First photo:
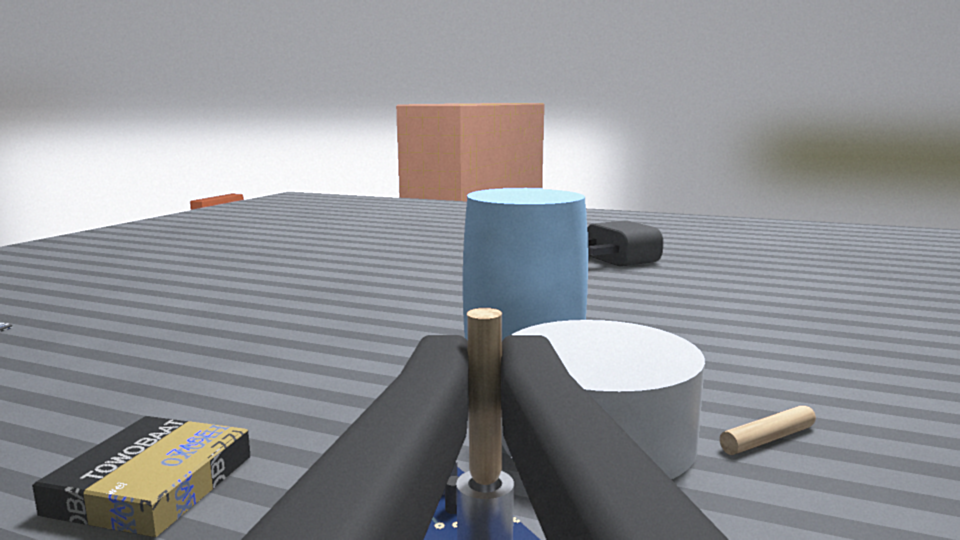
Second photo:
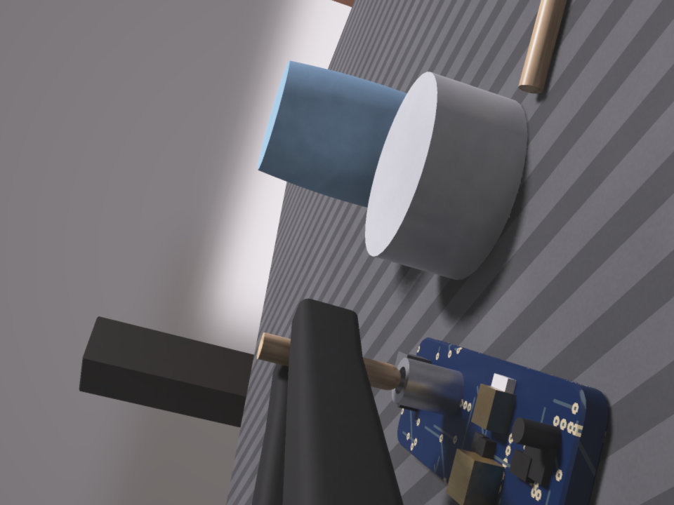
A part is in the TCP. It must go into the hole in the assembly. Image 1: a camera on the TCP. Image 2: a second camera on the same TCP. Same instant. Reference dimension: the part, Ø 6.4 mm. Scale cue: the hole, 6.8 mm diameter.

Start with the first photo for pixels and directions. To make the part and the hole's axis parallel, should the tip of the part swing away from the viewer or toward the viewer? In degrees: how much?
0 degrees
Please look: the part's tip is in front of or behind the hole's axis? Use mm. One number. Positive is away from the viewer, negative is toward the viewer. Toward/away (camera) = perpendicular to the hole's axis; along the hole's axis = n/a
0.0
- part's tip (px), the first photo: (485, 482)
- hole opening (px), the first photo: (485, 483)
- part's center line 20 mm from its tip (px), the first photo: (484, 387)
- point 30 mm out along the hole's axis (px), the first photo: (485, 338)
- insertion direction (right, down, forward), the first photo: [0.00, 0.97, 0.24]
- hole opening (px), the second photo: (400, 380)
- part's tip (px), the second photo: (399, 379)
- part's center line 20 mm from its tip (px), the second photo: (321, 360)
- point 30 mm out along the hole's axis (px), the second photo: (281, 350)
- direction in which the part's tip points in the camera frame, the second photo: [0.95, 0.26, 0.18]
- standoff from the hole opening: 0.2 mm
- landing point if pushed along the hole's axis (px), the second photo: (400, 380)
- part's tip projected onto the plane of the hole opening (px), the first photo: (485, 483)
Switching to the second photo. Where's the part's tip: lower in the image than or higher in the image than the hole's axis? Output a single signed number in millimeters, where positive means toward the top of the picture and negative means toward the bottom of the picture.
0.1
